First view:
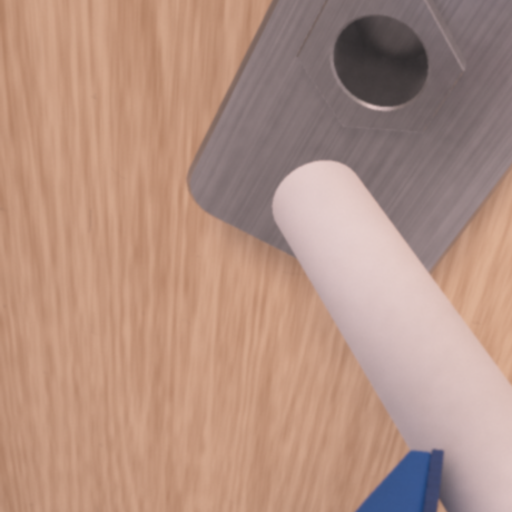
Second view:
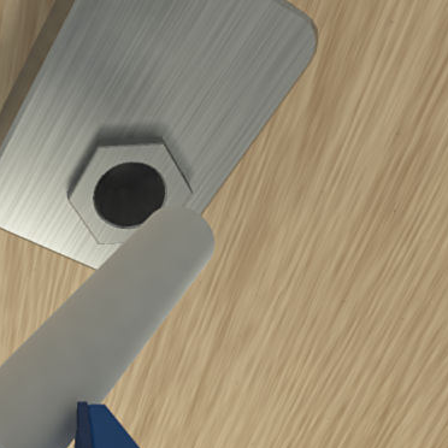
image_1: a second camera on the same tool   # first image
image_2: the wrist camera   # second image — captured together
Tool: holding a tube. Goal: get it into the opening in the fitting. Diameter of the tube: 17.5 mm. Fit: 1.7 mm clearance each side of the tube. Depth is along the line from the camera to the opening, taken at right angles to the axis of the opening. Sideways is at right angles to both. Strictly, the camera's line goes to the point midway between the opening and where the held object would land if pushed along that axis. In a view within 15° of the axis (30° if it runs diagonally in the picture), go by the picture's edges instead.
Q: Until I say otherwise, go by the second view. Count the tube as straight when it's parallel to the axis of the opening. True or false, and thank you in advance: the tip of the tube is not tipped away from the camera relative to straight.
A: False
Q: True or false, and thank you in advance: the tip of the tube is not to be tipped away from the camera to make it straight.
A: True
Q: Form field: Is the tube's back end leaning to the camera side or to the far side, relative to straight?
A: The back end leans 14° to the camera side.
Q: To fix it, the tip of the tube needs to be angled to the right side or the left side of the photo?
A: It needs to be angled to the left side.
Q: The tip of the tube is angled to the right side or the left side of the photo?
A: It is angled to the right side.
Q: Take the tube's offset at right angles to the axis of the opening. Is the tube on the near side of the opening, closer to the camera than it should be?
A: Yes
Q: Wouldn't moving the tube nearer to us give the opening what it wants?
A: No
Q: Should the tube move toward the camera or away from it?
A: away
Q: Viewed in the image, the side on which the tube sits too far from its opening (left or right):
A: Right
